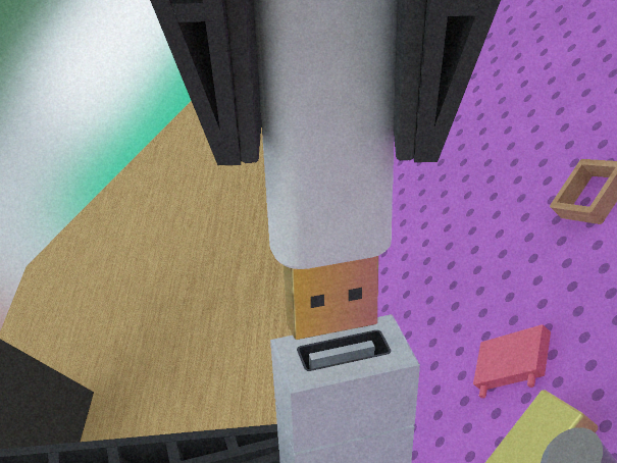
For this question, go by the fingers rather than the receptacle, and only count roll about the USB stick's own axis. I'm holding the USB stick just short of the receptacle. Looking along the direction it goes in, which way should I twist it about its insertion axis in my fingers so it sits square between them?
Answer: Clockwise
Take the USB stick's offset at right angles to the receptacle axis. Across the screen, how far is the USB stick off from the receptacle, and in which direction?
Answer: 2 mm to the left
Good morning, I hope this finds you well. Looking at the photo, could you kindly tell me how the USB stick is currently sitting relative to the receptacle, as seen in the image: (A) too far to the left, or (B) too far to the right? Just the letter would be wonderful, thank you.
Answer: A
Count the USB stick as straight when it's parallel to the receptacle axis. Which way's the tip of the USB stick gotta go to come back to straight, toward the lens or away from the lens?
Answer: Away
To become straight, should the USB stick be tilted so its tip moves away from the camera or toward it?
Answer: It should be tilted so its tip moves away from the camera.
